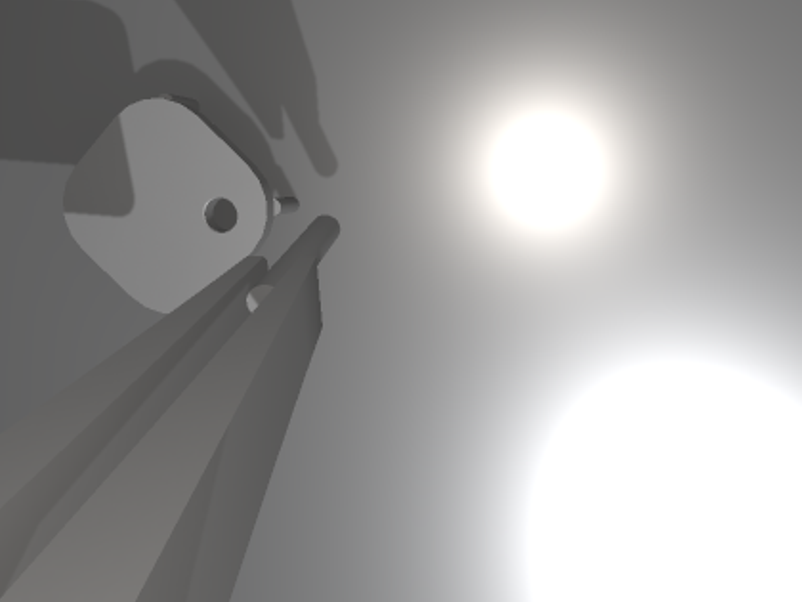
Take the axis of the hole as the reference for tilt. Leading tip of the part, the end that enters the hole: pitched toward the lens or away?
Away
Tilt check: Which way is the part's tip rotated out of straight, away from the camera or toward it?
The tip is rotated 3° away from the camera.
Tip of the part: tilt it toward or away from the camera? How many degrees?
Toward, 3°
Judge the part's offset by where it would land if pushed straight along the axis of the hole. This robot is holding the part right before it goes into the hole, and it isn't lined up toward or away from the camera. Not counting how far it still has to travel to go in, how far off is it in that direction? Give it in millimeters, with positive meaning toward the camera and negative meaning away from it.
+32.2 mm
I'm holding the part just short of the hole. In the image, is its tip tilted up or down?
Up
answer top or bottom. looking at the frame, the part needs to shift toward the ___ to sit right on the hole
top
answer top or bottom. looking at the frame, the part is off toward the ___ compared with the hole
bottom
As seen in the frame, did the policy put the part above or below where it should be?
Below
